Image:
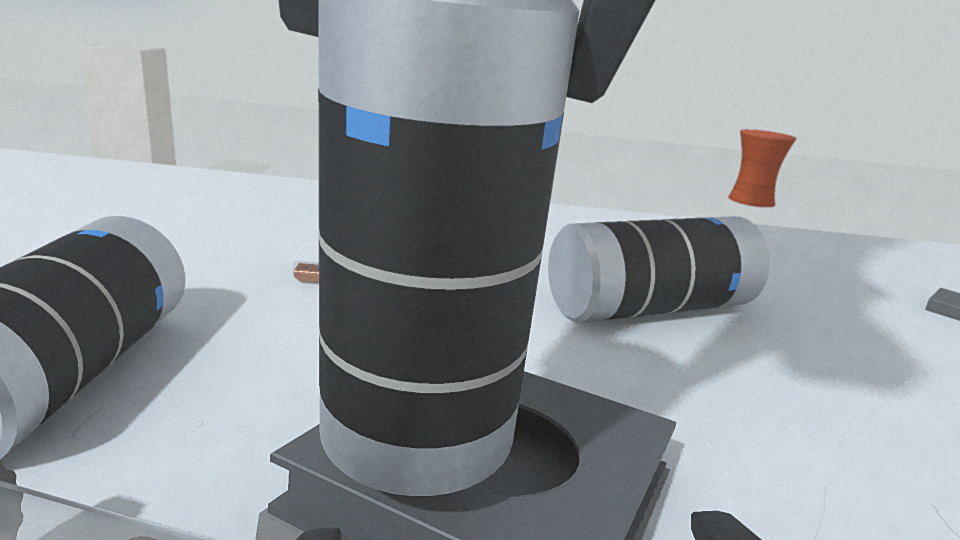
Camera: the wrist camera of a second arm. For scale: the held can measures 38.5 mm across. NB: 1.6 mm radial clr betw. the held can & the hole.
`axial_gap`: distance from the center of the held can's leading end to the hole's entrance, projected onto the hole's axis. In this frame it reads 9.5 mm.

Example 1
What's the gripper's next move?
Tilt the held can's back end 8 degrees away from the camera, pivoting on its leading end. Move the held can 16.2 mm right and 19.1 mm away from the camera. Then guide it straight in.
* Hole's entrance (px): [492, 435]
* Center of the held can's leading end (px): [417, 433]
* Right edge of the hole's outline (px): [580, 447]
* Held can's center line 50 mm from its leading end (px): [435, 199]
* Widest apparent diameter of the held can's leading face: 172 px
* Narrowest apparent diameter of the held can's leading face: 112 px
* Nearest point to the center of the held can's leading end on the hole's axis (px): [497, 399]
